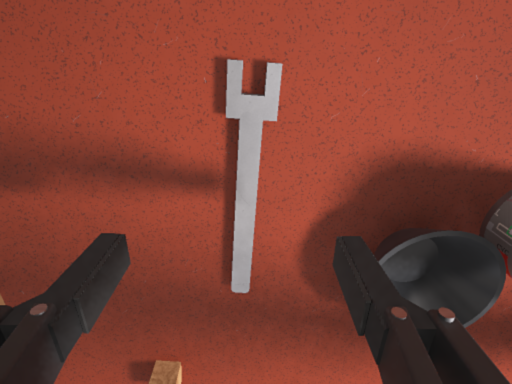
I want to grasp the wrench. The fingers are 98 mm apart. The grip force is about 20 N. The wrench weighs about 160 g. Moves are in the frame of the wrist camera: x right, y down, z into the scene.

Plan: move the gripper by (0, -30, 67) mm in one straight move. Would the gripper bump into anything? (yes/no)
yes
